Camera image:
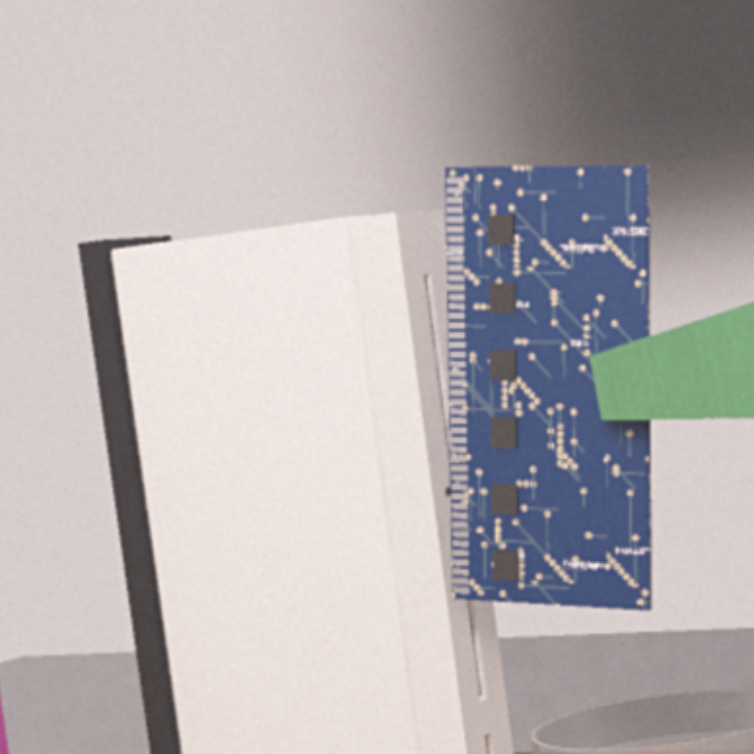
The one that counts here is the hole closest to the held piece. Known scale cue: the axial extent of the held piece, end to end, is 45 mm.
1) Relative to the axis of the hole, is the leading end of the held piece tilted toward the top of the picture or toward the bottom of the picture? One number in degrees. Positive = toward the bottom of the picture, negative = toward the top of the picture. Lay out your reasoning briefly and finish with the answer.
Leading end at (449, 384)
30 mm back along its center line: (582, 388)
If it were straight, that would be at (582, 370)
The difference has a component of 18.4 px toward the bottom of the picture
At about 4.87 px/mm, that's 18.4 / 4.87 = 3.8 mm
Its rear end leans asin(3.8 / 30) = 7° that way, so its leading end points toward the top of the picture
So: -7

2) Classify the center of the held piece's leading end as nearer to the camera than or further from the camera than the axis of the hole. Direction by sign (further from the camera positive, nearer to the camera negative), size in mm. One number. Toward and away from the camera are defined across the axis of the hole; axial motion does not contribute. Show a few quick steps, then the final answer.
Leading end at (449, 384), hole at (455, 488)
Gap along the axis ≈ 7.2 mm
Pushed straight in, it lands at (418, 388)
Its miss has a component of 26.3 px nearer to the camera
Scale that way ≈ 1.92 px/mm
Offset = 26.3 / 1.92 = 13.7 mm
So: -13.7

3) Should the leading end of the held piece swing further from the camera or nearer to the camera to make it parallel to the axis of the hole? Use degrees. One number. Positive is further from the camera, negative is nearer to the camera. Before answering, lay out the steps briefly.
If it were straight, the held piece would be seen about 66° from end-on
It's seen about 66° from end-on
Its rear end leans 66 - 66 = 0°
So: 0
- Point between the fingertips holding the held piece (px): (605, 385)
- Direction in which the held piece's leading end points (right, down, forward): [-0.93, -0.03, 0.37]
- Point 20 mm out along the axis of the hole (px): (541, 480)
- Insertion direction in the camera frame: [-0.93, 0.09, 0.36]
